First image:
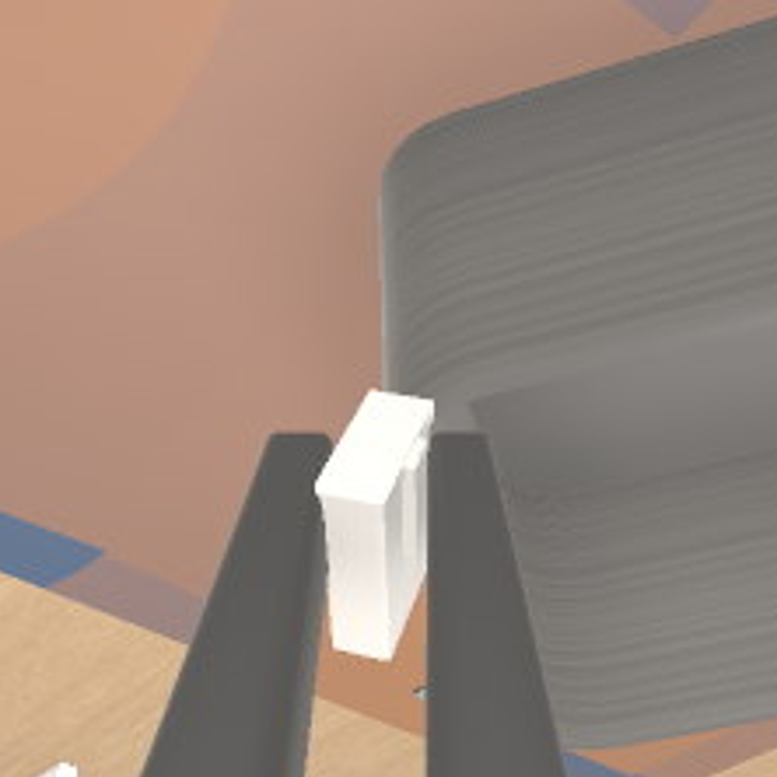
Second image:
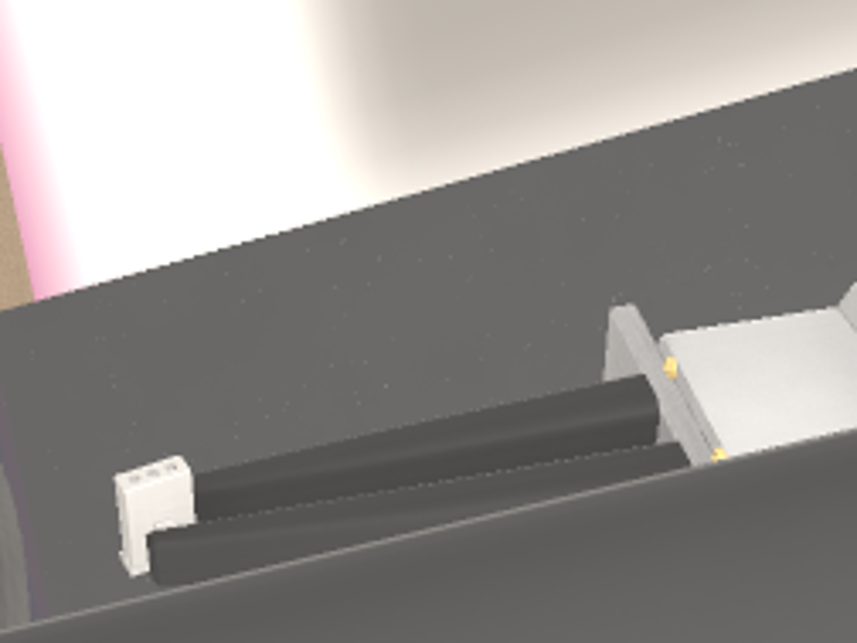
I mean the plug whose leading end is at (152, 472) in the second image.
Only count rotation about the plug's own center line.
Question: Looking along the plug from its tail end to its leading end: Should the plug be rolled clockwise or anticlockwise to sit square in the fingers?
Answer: Anticlockwise

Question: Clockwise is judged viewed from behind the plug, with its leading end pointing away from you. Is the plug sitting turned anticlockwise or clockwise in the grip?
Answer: Clockwise

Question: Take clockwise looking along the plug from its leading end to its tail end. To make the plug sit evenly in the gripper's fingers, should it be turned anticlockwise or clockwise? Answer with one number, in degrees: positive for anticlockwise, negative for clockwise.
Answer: -16

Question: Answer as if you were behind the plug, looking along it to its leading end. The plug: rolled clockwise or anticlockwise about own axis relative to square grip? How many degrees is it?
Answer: Clockwise, 16°
